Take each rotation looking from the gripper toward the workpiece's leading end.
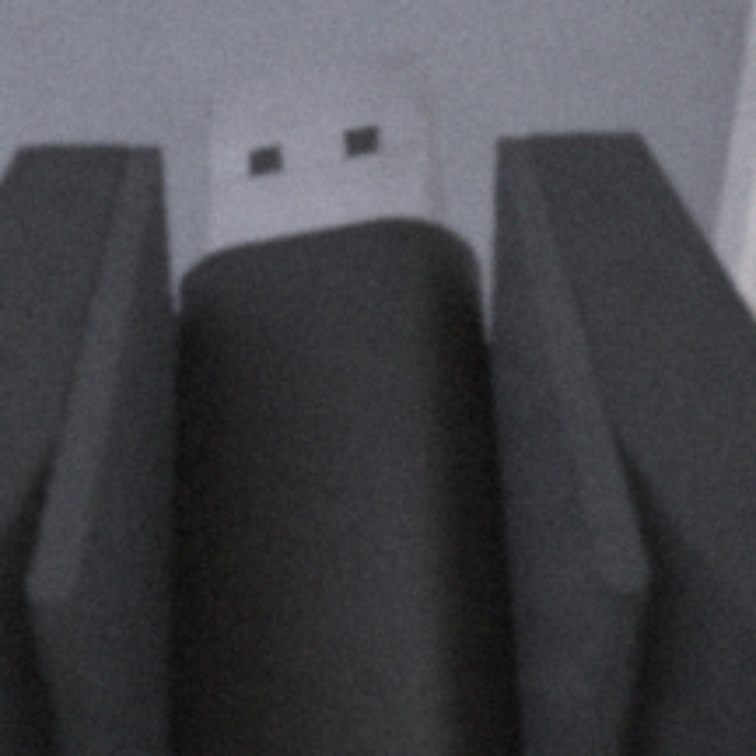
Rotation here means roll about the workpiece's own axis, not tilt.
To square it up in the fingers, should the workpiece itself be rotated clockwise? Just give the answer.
yes
